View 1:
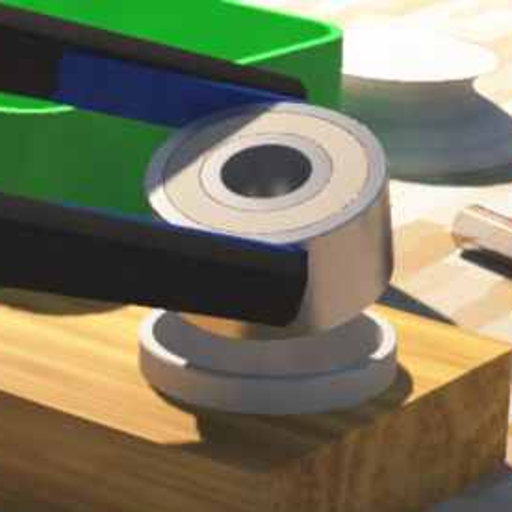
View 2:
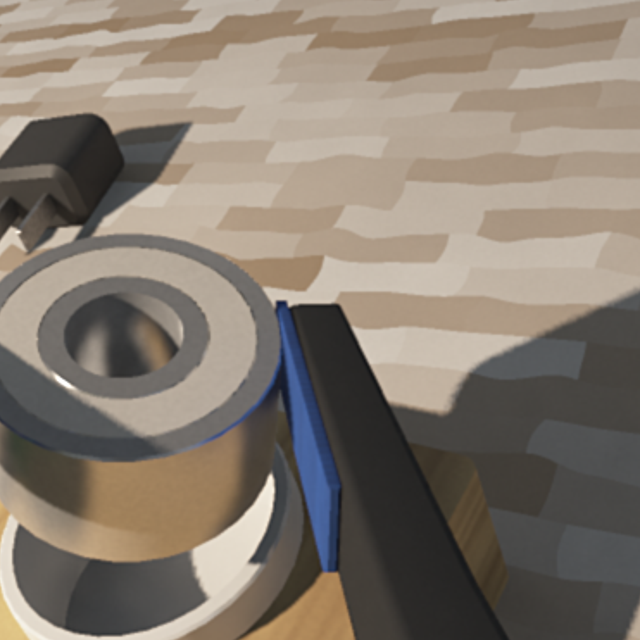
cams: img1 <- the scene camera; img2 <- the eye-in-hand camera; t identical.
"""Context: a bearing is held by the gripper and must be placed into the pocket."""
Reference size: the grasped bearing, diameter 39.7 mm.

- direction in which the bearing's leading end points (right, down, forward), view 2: [0.05, 0.78, 0.63]
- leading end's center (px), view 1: (277, 264)
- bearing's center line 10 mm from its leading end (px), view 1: (271, 217)
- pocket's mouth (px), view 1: (268, 331)
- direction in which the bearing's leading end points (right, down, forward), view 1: [0.01, 0.72, 0.69]
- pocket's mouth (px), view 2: (139, 512)
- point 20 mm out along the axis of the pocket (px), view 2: (85, 415)
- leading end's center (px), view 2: (129, 434)
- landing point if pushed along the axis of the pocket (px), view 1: (275, 340)
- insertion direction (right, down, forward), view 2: [0.38, 0.79, 0.48]
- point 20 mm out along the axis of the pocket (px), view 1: (271, 221)
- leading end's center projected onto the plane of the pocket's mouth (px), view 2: (163, 500)
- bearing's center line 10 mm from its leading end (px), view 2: (126, 384)
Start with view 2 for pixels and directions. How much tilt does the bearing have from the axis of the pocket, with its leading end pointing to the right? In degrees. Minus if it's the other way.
-15
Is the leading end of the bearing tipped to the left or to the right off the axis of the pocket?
left
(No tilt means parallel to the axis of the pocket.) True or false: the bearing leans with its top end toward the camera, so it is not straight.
True
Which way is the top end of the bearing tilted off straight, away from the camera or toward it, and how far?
Toward the camera, 13 degrees
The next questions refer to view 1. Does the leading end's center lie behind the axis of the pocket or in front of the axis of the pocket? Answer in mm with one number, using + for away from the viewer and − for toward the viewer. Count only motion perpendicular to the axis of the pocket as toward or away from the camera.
-3.8
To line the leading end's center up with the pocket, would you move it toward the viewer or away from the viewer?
away
